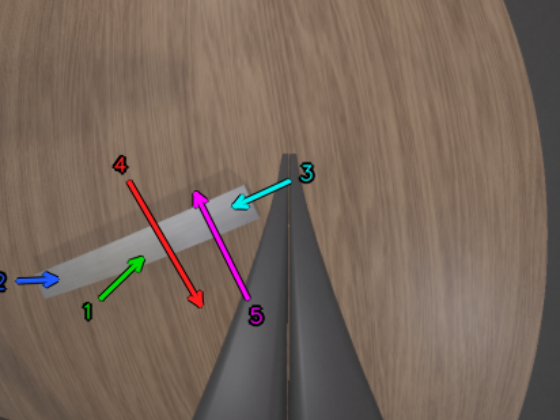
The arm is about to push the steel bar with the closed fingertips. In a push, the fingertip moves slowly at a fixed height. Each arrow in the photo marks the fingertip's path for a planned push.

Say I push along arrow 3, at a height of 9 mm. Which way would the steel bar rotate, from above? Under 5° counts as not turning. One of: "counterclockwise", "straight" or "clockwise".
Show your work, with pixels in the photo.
The push goes from [289, 181] to [234, 206].
In the photo, it goes mostly left.
The center of mass is at [125, 253].
The push's line passes through the center of mass.
Pushing left, through the center of mass, slides it with almost no turn.
Answer: straight
